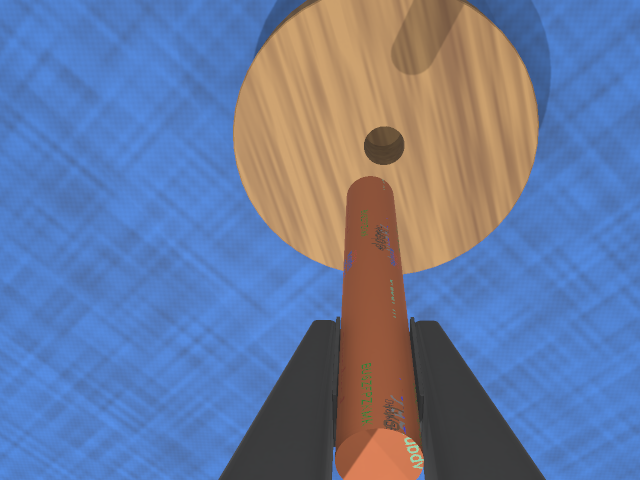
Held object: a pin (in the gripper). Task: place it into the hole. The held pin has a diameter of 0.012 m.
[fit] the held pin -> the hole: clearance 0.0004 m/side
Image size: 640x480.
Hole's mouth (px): [384, 145]
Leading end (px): [370, 198]
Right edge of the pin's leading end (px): [393, 196]
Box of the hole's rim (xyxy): [363, 126, 404, 164]
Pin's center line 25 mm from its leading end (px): [371, 243]
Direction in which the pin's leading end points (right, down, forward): [0.05, -0.46, 0.89]
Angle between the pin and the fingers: 0°
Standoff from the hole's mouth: 44.0 mm
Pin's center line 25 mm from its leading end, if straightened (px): [371, 243]
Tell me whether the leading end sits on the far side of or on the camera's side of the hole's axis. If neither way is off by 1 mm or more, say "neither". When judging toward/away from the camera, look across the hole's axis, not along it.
Camera's side
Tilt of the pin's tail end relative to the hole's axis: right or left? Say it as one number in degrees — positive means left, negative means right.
0
